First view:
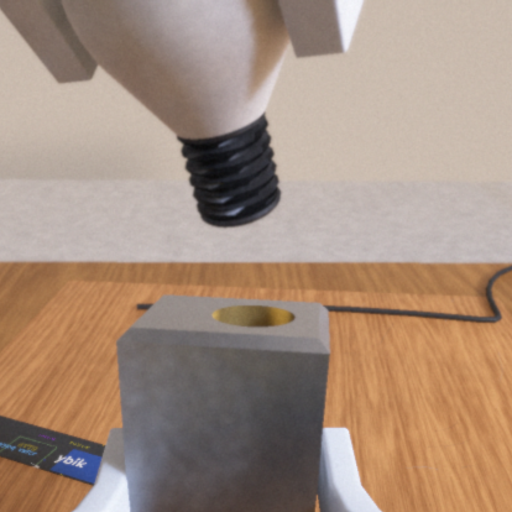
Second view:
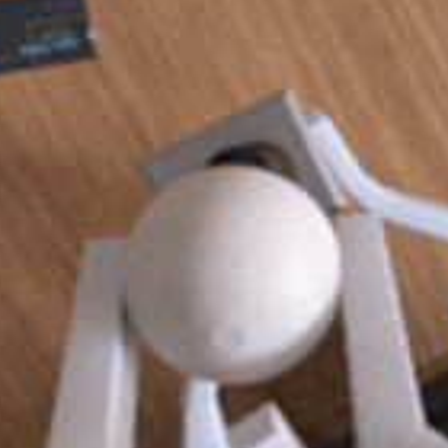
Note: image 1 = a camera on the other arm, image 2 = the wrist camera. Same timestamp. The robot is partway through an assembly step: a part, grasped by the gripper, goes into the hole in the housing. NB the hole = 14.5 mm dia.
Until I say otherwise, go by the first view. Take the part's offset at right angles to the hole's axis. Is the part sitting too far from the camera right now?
Yes
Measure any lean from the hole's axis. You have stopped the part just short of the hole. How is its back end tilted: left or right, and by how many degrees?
Left, 14°
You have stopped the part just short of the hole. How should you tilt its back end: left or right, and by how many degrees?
Right, 14°
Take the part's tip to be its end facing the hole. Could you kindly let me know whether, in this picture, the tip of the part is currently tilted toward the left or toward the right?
The tip is tilted toward the right.
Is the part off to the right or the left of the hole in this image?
The left
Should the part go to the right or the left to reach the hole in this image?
The right
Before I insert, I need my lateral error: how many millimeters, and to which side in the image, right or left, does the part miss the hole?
2.7 mm, left
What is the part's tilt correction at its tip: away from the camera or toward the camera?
The tip needs 21° toward the camera.
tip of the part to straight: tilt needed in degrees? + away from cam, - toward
-21°
